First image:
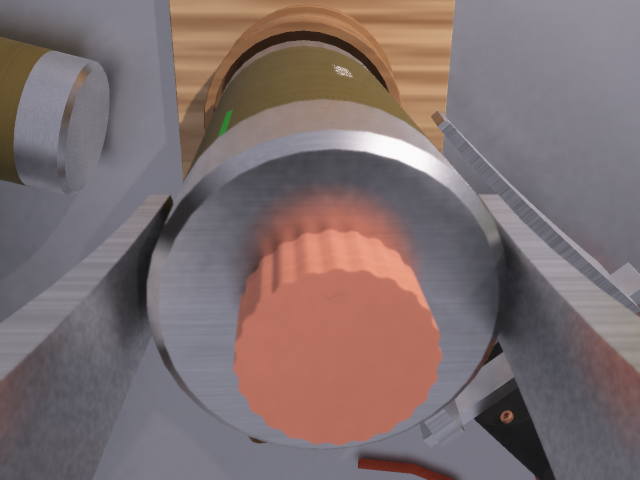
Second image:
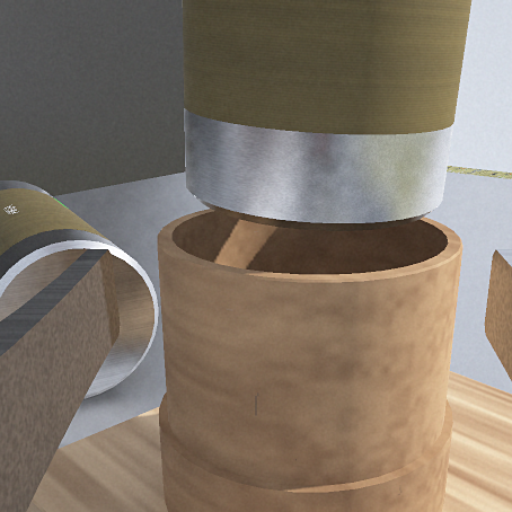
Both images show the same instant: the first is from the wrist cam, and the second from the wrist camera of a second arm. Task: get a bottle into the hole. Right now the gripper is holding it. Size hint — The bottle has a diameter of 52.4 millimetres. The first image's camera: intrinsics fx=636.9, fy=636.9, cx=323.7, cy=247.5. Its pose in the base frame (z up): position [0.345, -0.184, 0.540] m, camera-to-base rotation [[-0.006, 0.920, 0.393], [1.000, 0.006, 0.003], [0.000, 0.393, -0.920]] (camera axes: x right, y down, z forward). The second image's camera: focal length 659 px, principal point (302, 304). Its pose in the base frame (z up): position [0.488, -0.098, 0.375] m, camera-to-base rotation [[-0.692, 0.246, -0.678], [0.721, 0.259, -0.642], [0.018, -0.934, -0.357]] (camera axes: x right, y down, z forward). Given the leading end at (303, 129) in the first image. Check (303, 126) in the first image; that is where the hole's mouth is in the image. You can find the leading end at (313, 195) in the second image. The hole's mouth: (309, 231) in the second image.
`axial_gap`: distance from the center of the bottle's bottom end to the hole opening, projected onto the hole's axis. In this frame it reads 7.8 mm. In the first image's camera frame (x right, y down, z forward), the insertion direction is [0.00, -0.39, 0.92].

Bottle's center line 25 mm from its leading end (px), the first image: (306, 151)
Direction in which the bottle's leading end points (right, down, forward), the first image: [-0.06, -0.40, 0.91]
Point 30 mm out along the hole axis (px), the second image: (313, 82)
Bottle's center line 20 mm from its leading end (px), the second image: (319, 94)
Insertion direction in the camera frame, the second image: [-0.02, 0.93, 0.36]
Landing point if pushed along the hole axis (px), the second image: (312, 231)
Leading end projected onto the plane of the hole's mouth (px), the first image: (304, 124)

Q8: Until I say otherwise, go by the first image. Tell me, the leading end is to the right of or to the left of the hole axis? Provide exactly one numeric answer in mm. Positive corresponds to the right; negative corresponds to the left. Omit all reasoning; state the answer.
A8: 0.2

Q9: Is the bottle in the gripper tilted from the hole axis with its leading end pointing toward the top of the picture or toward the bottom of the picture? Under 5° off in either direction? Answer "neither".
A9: neither

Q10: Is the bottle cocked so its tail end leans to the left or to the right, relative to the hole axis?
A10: Right

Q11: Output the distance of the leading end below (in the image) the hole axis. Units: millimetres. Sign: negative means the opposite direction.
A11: -0.7

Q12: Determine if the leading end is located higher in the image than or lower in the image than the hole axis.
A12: Higher

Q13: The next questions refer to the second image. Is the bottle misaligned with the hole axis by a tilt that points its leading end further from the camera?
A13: Yes

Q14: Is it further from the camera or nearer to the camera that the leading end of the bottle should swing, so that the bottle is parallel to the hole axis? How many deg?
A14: 3° nearer
